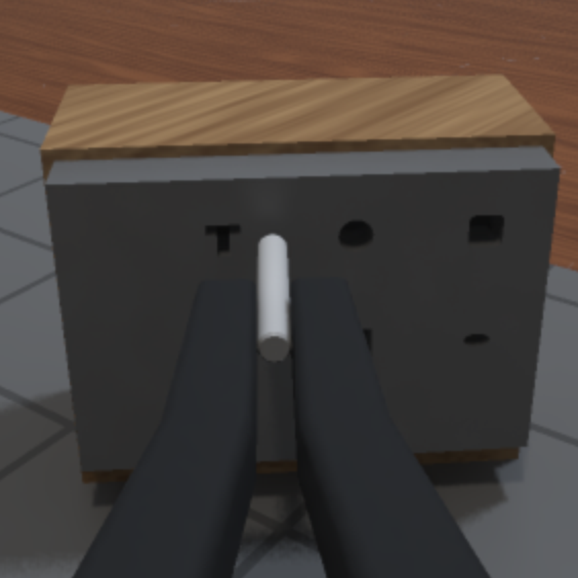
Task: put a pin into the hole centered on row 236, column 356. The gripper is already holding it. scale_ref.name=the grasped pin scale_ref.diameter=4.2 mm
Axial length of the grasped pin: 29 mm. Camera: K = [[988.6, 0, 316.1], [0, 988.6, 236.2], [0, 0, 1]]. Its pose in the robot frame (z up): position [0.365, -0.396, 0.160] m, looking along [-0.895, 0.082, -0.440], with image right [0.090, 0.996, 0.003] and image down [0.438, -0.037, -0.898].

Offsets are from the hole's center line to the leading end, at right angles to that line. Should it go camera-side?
No.
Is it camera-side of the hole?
Yes.
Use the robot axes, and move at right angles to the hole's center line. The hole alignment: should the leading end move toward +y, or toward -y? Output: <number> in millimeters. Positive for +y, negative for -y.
+12.7
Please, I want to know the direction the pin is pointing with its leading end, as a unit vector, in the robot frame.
[-1.00, 0.04, -0.04]
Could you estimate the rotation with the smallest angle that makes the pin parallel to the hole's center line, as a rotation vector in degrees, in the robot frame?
[0, 2, 2]
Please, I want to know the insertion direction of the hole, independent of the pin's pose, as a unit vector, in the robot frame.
[-1.00, 0.00, 0.00]
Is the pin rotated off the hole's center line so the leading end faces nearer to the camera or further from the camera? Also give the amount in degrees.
3° further
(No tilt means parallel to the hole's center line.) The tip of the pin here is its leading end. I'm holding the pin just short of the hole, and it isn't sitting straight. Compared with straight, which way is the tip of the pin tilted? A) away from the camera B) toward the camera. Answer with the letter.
A
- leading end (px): (272, 247)
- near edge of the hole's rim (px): (353, 220)
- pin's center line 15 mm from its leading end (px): (273, 294)
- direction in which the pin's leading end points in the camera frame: [-0.05, -0.40, 0.91]
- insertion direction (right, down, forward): [-0.09, -0.44, 0.89]
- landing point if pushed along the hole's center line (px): (271, 237)
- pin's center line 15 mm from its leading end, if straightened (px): (278, 297)
